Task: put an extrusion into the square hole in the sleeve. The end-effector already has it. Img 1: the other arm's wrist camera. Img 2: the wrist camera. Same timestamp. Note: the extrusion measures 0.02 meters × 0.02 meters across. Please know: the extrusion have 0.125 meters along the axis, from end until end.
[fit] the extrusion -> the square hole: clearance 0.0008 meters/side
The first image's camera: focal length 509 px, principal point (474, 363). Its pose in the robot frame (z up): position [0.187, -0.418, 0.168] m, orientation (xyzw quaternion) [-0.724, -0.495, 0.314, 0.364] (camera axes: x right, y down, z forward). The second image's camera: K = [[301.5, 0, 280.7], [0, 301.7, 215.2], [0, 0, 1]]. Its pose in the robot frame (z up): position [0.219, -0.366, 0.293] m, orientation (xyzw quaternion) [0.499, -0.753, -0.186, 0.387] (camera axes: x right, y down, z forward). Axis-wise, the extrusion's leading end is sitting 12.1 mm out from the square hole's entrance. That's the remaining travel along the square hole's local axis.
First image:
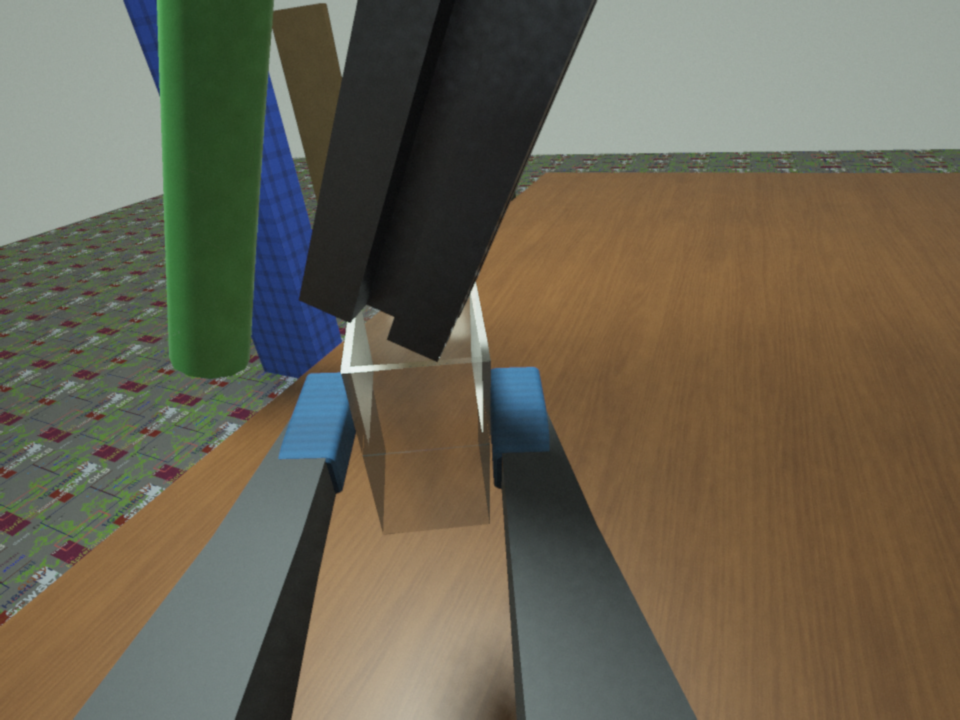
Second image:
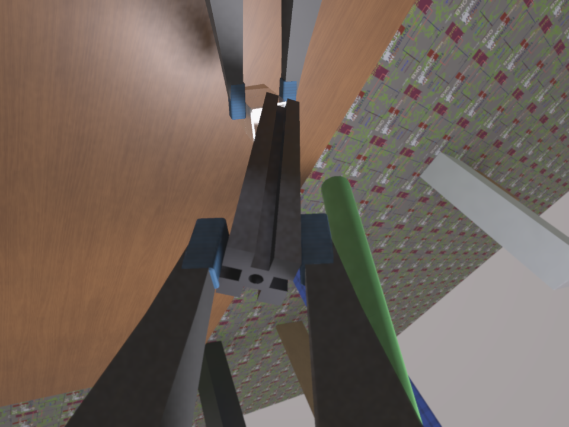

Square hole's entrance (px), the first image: (415, 322)
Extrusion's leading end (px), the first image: (393, 298)
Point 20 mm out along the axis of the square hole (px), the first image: (402, 217)
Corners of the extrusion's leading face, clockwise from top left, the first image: (298, 300), (357, 247), (469, 297), (437, 362)
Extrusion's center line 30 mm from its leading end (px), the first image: (463, 86)
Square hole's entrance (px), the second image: (270, 123)
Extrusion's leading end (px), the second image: (278, 113)
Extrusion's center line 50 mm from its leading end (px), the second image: (273, 152)
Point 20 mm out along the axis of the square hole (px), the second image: (280, 134)
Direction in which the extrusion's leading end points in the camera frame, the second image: [0.04, -0.63, 0.77]
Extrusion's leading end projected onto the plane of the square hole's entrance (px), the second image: (272, 107)
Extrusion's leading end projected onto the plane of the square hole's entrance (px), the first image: (402, 359)

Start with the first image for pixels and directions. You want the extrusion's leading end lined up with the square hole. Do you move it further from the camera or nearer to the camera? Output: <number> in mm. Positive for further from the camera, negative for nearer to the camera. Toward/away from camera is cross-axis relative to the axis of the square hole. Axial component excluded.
10

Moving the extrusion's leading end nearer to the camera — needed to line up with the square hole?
No

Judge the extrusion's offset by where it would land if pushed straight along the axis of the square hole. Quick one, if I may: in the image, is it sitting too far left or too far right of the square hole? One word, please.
left

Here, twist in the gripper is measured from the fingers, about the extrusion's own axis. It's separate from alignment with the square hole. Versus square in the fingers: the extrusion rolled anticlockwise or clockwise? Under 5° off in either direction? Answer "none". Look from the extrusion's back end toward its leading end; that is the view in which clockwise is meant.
Clockwise

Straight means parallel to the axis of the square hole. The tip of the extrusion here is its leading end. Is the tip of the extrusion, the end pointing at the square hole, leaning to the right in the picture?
No

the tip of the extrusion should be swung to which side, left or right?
right

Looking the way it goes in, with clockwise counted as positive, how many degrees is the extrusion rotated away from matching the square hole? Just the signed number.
+19

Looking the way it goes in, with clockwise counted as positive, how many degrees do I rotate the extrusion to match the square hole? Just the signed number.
-19

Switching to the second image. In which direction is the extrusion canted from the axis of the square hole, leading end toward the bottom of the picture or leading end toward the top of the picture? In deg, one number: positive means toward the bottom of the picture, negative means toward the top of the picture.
-3

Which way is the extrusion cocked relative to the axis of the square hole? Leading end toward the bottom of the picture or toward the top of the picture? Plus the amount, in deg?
Up, 3°
